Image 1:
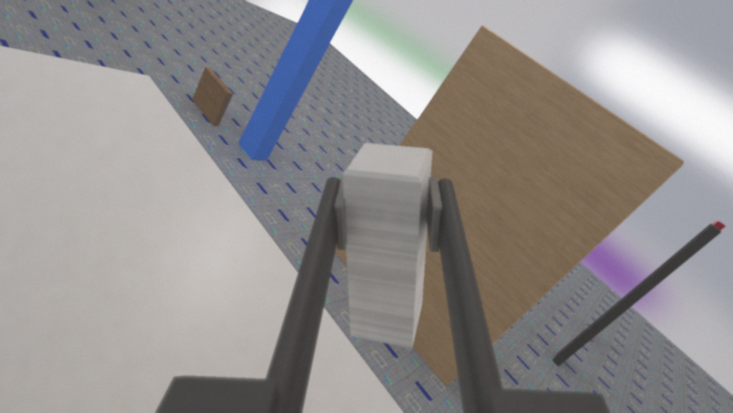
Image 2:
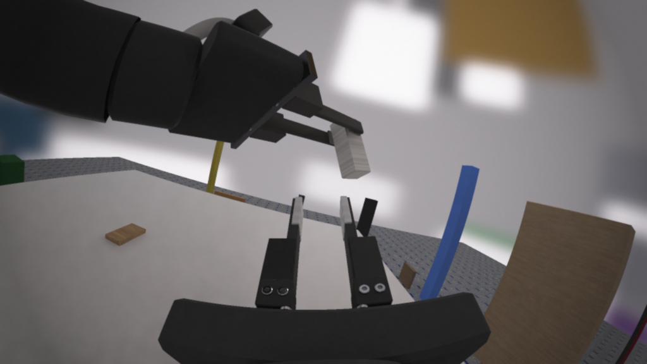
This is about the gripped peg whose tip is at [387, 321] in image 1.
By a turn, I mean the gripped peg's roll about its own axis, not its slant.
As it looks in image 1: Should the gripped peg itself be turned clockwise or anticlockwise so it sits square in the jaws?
anticlockwise
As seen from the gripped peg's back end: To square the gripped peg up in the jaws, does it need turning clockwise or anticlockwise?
anticlockwise
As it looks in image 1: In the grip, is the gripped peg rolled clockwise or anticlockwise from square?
clockwise
